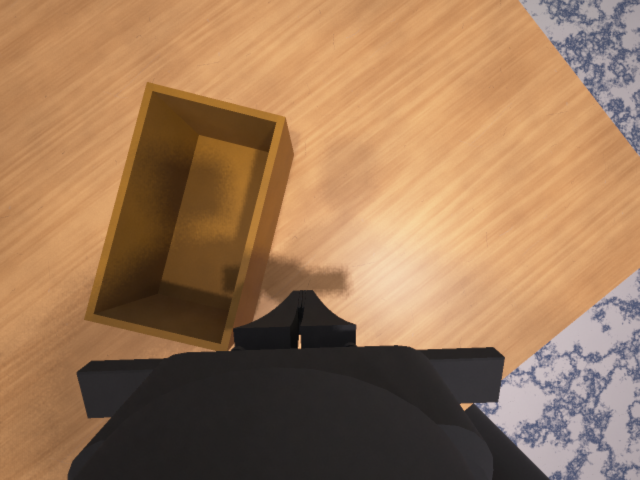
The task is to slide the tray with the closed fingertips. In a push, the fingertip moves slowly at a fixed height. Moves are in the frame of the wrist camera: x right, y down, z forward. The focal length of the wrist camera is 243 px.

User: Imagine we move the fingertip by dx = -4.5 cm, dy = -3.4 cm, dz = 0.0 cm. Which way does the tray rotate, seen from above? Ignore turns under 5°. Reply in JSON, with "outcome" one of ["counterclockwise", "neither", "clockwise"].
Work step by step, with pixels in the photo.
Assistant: The push goes from (303, 302) to (221, 239).
In the photo, it goes mostly left.
The center of mass is at (212, 222). Projected to the push's height, it's at (192, 218).
The push's line passes through the center of mass.
Pushing left, through the center of mass, slides it with almost no turn.
Answer: {"outcome": "neither"}

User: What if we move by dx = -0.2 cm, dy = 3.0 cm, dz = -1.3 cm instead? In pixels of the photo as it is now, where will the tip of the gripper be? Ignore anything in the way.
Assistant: (297, 368)

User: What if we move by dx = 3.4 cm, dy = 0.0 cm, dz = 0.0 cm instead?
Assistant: (365, 302)

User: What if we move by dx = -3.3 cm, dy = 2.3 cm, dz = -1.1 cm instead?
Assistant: (236, 352)

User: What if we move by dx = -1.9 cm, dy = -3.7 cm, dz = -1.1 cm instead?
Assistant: (263, 234)

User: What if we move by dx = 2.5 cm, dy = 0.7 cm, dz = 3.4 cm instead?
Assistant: (343, 299)

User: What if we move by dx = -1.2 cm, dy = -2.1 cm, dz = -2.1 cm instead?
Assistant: (275, 268)

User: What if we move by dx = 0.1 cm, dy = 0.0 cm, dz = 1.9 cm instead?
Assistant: (307, 294)
